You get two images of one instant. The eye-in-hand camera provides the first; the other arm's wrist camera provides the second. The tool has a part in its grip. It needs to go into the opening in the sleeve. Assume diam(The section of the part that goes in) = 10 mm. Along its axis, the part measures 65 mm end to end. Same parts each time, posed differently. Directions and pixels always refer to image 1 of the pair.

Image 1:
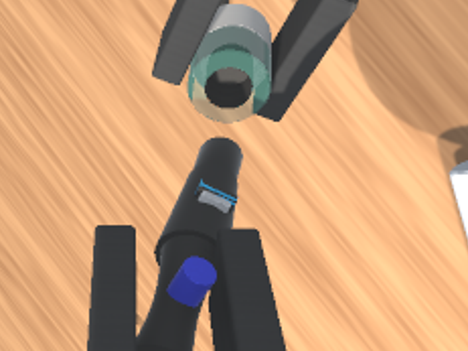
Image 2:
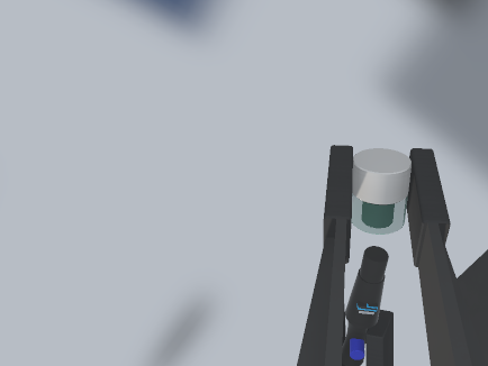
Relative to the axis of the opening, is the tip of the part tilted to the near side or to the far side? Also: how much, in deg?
0°

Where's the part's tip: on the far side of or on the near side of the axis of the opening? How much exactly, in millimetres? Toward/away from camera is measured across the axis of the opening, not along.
5.2 mm to the far side

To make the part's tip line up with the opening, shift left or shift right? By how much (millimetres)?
0.5 mm right

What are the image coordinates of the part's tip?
(221, 154)

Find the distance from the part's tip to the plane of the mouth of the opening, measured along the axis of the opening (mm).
19.6

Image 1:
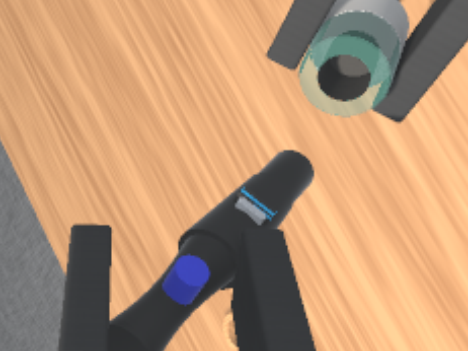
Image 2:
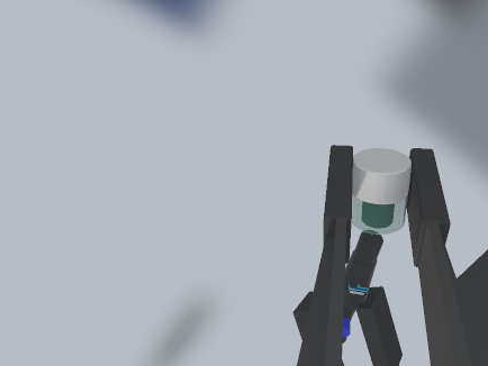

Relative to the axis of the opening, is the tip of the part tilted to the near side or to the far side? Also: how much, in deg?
2° to the near side

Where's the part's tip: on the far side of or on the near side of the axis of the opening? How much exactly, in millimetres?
13.8 mm to the far side

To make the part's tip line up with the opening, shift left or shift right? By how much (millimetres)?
2.2 mm right

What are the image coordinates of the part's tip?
(293, 168)

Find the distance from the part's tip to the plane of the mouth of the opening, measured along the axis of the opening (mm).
18.2
